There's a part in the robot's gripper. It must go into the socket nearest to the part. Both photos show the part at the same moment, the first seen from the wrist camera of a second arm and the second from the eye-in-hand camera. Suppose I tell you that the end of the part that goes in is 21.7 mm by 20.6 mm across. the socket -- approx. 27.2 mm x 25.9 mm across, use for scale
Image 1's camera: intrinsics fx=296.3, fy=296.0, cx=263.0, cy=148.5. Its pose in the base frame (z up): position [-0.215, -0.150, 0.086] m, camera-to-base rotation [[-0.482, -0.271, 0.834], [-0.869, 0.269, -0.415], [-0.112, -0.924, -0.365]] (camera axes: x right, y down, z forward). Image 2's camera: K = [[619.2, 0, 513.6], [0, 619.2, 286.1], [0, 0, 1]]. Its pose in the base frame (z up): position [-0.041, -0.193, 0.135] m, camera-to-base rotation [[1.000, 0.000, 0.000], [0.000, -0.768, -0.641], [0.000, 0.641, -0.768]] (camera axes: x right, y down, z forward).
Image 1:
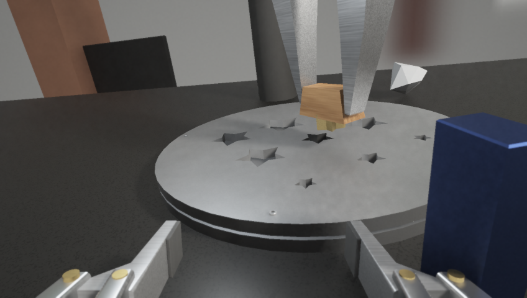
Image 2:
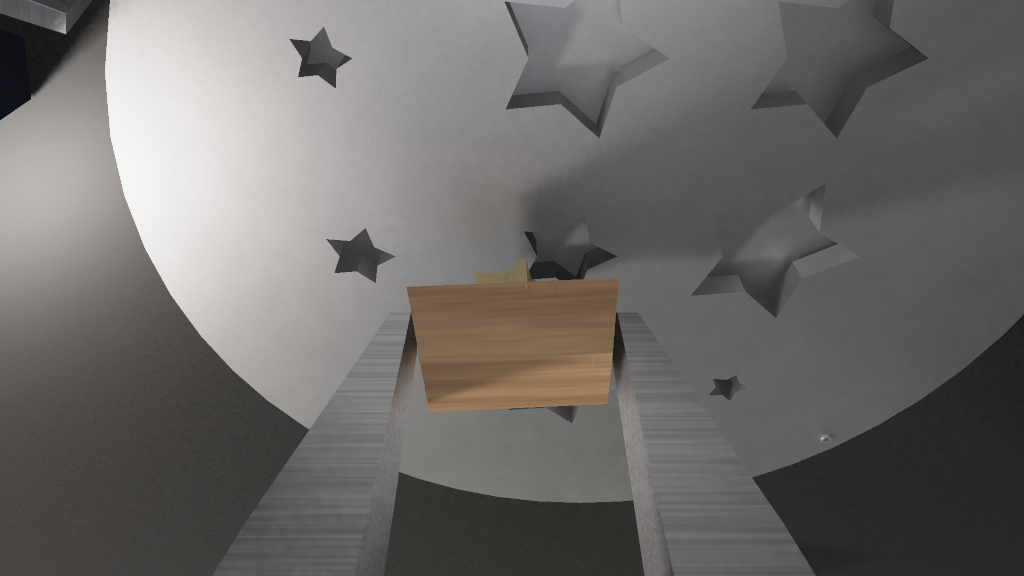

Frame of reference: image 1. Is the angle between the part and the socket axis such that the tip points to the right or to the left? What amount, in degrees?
Right, 2°
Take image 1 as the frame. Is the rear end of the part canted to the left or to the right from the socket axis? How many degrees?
Left, 2°
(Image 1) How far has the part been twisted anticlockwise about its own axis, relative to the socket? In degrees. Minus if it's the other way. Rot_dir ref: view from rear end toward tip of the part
2
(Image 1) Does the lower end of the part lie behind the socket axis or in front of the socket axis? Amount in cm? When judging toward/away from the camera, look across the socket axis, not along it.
In front, 0.99 cm
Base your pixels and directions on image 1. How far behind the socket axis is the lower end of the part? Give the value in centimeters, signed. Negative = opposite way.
-0.99
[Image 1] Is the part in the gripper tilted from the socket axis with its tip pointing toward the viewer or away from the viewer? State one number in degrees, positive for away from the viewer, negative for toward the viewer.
-1
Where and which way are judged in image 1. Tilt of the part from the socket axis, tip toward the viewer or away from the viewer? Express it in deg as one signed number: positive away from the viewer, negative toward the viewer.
-1
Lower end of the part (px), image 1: [330, 127]
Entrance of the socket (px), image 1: [317, 137]
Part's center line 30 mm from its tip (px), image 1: [328, 89]
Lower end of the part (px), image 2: [512, 289]
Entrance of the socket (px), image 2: [565, 256]
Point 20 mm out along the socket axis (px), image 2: [570, 304]
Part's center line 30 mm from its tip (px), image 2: [517, 374]
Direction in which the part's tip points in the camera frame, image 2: [-0.04, -0.64, 0.77]
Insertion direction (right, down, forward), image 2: [0.00, -0.64, 0.77]
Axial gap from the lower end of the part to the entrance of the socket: 1.16 cm
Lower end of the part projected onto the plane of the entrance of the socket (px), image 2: [512, 262]
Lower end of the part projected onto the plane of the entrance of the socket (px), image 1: [331, 141]
